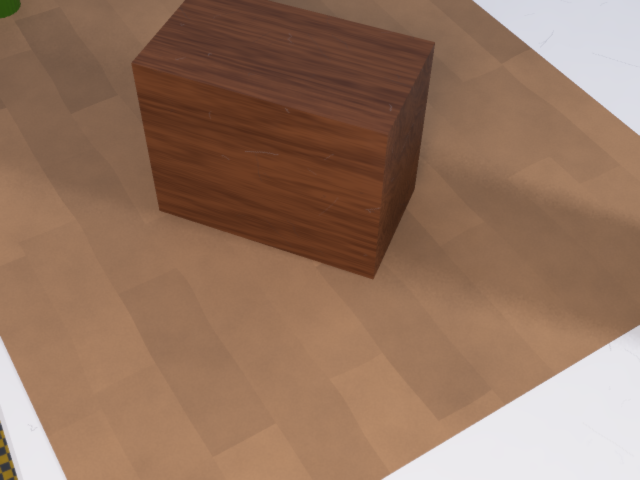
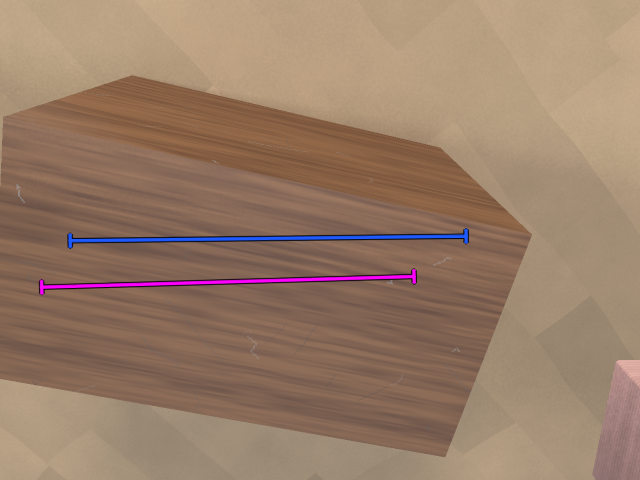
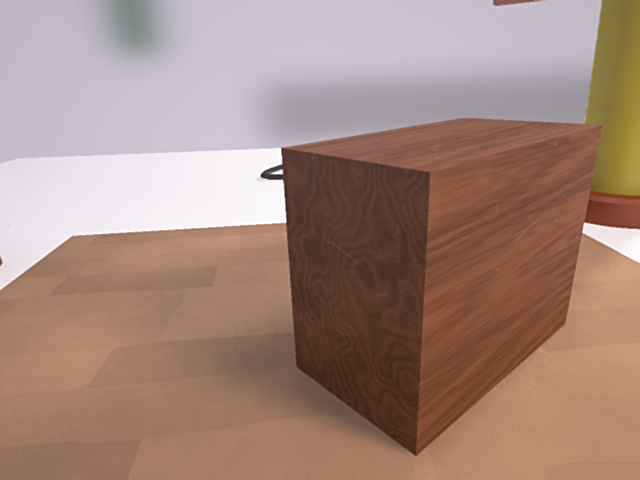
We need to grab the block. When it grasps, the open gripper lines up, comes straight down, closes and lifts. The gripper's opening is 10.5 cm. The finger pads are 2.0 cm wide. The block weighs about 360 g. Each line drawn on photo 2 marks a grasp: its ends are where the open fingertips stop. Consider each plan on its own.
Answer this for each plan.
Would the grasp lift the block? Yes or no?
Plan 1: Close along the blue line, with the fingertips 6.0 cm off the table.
No
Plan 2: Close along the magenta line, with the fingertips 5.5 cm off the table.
No
